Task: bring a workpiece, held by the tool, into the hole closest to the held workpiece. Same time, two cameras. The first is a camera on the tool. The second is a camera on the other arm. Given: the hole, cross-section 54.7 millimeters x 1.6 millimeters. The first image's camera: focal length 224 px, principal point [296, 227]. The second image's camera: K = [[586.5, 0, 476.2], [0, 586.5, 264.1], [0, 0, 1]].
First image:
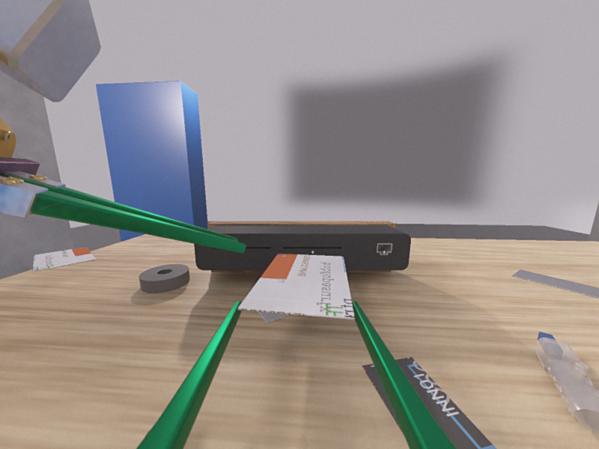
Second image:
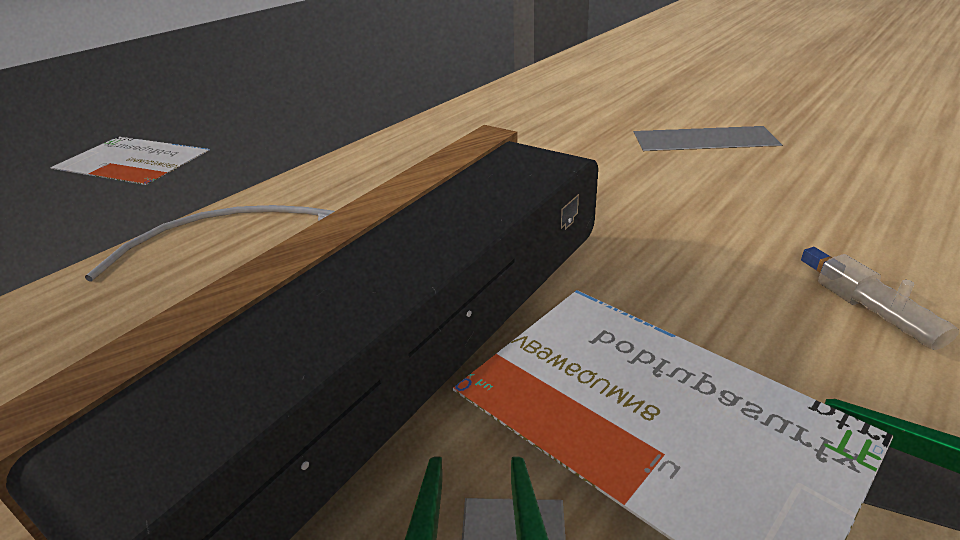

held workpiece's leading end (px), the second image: [520, 335]
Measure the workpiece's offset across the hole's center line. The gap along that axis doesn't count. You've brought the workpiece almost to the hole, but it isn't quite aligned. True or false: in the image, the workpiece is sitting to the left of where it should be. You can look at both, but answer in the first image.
True
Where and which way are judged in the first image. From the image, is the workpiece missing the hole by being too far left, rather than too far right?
Yes
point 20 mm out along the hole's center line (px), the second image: [523, 326]
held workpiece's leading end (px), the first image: [310, 255]
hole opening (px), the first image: [312, 247]
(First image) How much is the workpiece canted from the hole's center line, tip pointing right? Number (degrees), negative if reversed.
8.0
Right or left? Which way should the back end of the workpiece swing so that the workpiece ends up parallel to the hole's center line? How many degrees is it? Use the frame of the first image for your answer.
8.0° right
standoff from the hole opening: 21.2 mm
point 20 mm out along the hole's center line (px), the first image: [314, 254]
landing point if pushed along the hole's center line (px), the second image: [460, 310]
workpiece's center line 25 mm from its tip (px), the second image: [594, 376]
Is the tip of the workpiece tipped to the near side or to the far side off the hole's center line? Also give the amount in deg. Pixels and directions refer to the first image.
2.2° to the far side
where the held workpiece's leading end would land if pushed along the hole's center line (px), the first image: [308, 248]
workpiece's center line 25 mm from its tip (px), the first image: [307, 266]
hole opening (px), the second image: [467, 303]
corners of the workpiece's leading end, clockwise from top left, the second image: [456, 384], [573, 291], [573, 294], [456, 387]
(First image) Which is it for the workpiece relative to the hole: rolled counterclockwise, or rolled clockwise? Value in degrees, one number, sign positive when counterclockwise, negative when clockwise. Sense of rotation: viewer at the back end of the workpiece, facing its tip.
0.0
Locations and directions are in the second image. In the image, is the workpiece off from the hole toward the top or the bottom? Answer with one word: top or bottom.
bottom
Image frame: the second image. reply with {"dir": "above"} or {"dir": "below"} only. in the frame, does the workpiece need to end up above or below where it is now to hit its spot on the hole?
{"dir": "above"}
